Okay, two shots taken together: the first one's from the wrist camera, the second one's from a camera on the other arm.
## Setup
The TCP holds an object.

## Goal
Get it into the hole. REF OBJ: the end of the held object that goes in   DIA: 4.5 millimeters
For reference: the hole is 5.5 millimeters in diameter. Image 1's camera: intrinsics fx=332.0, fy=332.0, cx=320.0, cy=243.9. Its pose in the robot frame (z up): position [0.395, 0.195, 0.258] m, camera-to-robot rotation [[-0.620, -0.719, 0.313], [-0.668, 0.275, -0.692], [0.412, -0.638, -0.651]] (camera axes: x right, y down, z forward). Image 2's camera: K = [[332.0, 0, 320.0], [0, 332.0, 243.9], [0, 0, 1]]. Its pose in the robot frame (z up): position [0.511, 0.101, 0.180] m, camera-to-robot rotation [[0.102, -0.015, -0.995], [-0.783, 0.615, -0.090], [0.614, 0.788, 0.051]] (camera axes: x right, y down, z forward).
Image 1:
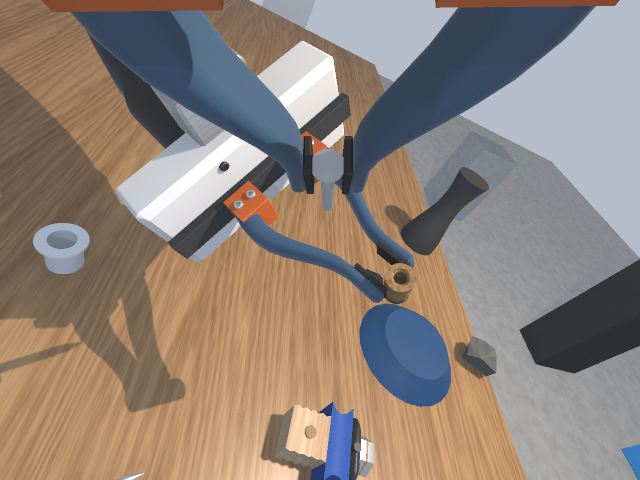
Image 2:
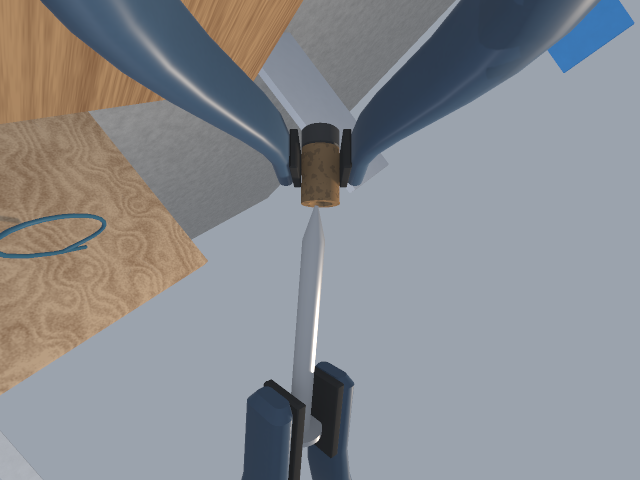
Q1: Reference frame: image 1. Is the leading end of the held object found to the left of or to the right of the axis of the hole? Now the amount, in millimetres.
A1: 29.2 mm left

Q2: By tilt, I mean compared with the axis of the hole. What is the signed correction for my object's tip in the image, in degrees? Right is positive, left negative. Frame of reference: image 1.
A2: 6°

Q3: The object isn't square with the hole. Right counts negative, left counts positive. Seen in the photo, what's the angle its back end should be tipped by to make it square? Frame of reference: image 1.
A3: 6°

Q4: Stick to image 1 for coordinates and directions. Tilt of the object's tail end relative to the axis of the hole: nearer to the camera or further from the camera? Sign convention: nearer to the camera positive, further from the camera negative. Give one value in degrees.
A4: 13

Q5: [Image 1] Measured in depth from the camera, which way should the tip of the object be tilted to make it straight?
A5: Toward the camera

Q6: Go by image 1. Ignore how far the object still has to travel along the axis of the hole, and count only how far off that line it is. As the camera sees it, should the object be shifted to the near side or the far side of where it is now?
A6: the near side
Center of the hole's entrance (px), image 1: (400, 277)
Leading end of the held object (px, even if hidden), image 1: (327, 209)
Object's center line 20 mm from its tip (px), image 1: (327, 195)
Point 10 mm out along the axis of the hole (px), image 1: (403, 269)
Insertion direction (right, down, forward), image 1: [0.13, 0.37, 0.92]
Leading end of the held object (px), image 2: (316, 205)
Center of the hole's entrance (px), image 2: (320, 204)
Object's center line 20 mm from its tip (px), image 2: (308, 304)
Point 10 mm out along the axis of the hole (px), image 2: (320, 235)
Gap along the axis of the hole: 8.3 mm
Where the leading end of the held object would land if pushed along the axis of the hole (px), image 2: (316, 163)
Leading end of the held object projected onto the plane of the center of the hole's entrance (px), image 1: (329, 218)

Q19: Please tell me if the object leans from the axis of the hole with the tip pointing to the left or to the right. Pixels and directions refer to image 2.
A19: Right

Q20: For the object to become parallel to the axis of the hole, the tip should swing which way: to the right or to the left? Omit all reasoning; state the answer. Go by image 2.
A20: Left
